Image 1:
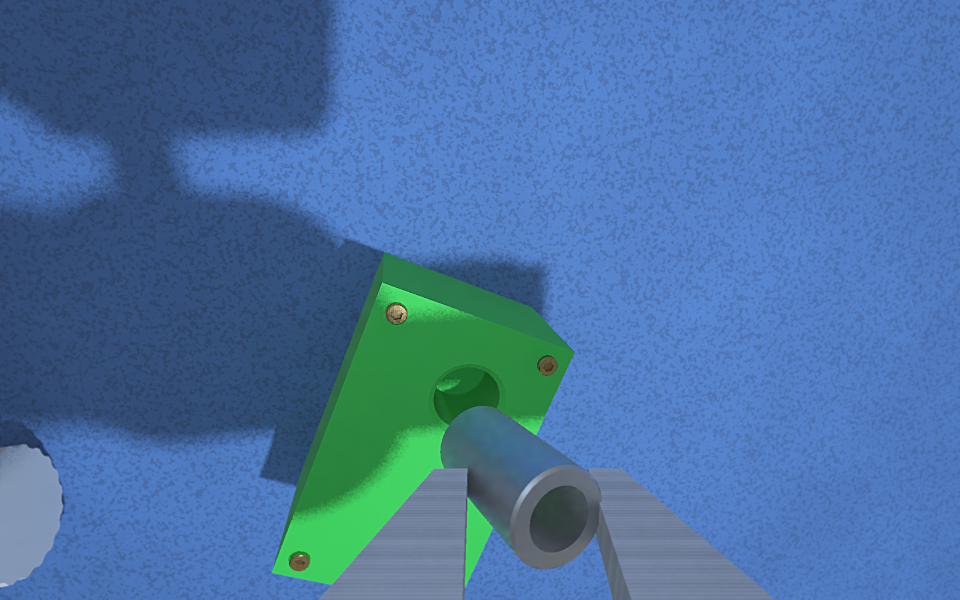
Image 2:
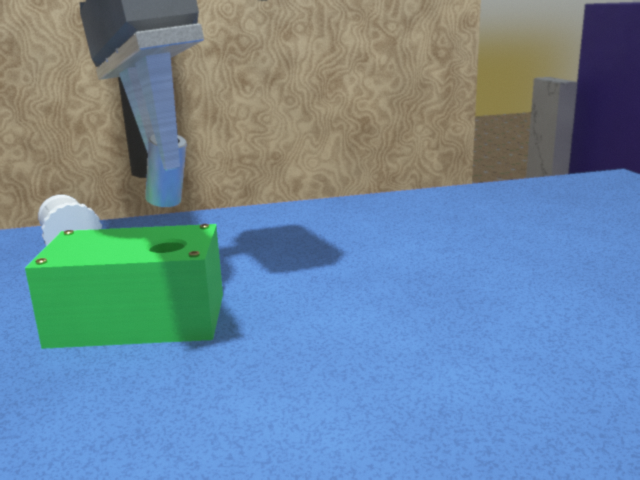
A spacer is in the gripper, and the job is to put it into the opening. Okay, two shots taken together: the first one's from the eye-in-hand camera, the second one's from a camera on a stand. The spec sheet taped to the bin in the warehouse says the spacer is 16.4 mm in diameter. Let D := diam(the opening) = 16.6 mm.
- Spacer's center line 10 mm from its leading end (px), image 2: (164, 179)
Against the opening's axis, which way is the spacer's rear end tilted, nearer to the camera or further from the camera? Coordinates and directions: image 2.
Nearer
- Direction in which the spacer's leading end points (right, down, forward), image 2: [-0.19, 0.85, 0.50]
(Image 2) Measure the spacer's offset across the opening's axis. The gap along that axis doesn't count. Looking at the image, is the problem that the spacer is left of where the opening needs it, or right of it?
It's right of it.
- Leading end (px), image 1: (478, 445)
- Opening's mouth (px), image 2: (166, 245)
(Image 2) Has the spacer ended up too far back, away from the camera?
Yes
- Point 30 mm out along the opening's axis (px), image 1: (490, 470)
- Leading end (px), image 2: (163, 198)
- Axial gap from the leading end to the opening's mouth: 23 mm
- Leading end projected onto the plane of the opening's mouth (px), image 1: (463, 396)
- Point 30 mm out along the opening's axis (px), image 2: (159, 185)
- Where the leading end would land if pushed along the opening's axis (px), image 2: (168, 244)
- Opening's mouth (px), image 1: (467, 400)
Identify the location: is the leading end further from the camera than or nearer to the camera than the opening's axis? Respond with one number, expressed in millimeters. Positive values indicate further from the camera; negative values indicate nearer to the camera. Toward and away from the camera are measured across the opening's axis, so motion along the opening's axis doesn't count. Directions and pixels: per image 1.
-2
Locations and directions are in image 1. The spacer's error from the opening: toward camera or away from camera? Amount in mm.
Toward camera, 2 mm.
